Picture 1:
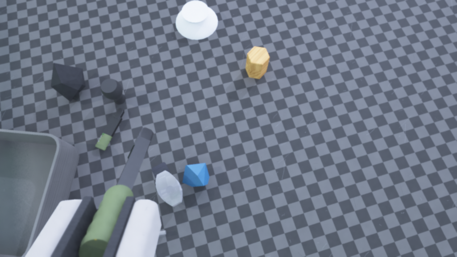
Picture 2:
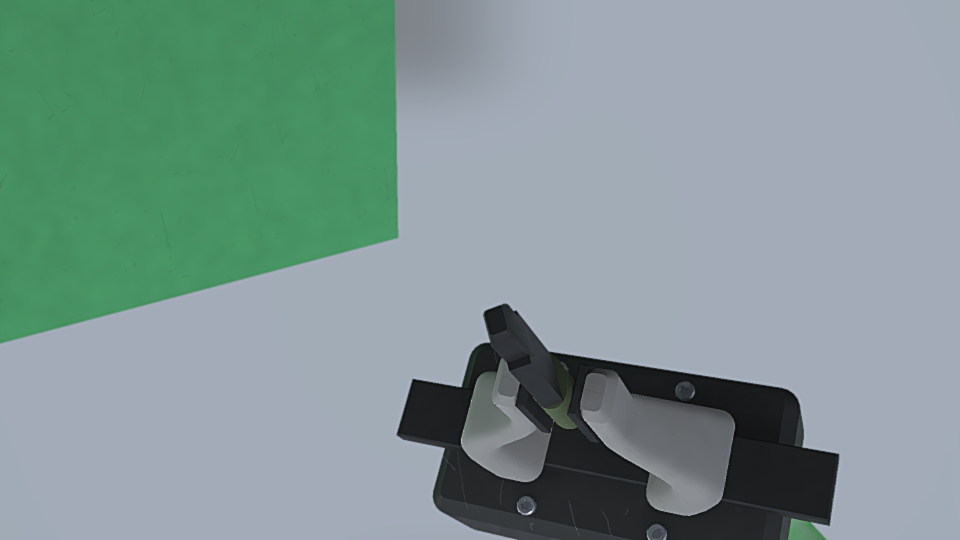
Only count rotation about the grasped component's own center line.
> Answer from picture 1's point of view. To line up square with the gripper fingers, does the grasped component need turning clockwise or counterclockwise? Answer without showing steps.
Counterclockwise

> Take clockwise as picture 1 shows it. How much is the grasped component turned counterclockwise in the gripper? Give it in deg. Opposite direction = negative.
-29

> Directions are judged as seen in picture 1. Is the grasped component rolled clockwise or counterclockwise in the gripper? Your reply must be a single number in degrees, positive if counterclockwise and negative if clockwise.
-29

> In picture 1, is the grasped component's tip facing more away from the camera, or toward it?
Away

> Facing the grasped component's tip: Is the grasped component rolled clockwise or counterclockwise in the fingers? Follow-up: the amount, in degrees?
Counterclockwise, 29°
